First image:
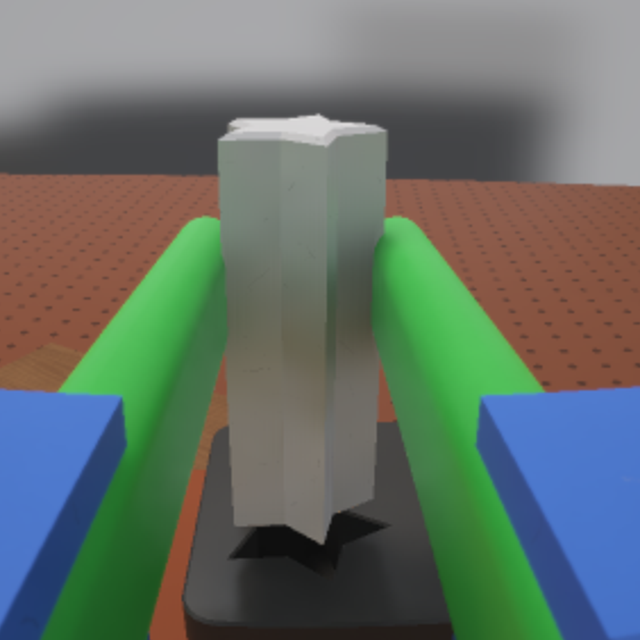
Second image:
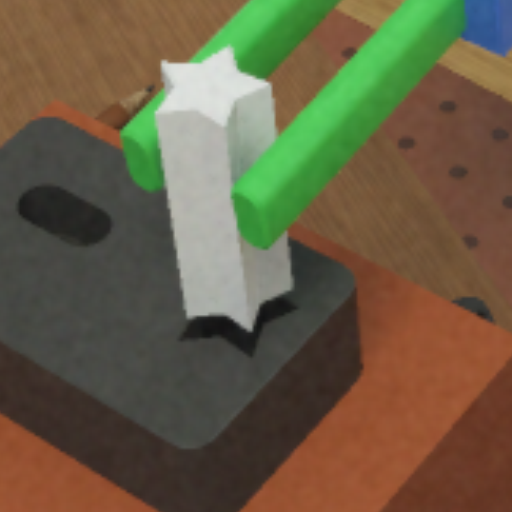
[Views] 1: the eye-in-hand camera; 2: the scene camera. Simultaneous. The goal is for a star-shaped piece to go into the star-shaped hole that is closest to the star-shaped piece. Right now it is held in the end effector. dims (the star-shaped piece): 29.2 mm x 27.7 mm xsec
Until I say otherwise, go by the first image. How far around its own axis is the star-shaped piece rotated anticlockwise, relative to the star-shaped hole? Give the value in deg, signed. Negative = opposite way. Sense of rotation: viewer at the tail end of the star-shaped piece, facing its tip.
0

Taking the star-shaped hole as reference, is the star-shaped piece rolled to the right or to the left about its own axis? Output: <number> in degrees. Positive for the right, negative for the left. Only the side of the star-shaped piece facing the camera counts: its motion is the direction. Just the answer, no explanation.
0

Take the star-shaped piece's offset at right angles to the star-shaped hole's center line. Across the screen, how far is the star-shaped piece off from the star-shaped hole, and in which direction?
1.0 mm to the left

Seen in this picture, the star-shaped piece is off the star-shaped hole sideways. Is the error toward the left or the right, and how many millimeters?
Toward the left, 1.0 mm

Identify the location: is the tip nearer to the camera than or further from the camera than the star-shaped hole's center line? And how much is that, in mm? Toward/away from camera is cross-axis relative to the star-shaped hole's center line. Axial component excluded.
0.4 mm nearer

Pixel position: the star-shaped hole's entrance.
(303, 526)

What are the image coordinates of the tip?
(298, 504)

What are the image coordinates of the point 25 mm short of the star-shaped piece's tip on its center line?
(297, 399)

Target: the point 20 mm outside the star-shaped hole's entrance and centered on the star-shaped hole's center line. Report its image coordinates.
(303, 448)

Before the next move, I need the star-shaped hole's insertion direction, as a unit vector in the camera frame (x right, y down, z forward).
[0.00, 0.96, 0.27]

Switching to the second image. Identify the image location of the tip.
(235, 292)

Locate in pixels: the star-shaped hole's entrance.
(234, 307)

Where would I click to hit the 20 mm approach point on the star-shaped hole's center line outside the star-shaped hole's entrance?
(227, 257)

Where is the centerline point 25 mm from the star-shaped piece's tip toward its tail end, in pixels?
(227, 228)

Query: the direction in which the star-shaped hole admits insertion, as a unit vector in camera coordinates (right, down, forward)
[0.06, 0.75, 0.66]

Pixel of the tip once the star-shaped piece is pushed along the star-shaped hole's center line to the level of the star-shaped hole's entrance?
(238, 308)

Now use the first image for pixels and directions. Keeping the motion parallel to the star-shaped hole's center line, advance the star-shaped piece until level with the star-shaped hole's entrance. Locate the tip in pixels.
(298, 527)

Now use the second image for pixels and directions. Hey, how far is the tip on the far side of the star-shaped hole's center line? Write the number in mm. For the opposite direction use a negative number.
-0.4

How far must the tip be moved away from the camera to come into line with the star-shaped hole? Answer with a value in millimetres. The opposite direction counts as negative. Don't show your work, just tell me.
0.4
